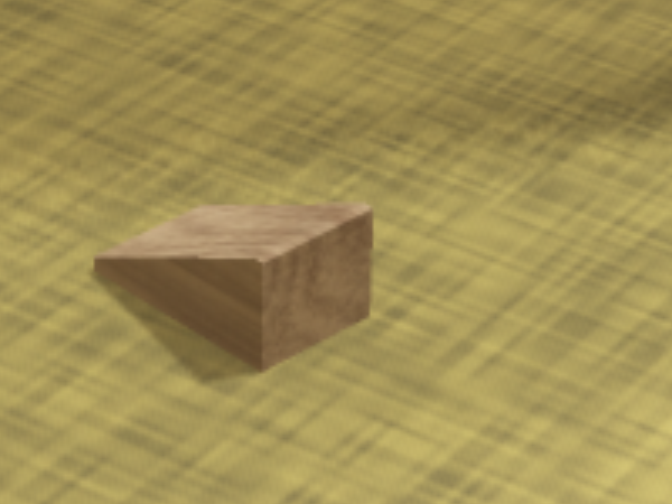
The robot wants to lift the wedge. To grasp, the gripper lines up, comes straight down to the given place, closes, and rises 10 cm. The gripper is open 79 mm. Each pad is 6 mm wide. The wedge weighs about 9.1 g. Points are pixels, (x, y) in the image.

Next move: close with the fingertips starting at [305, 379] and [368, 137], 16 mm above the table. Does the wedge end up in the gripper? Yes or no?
No
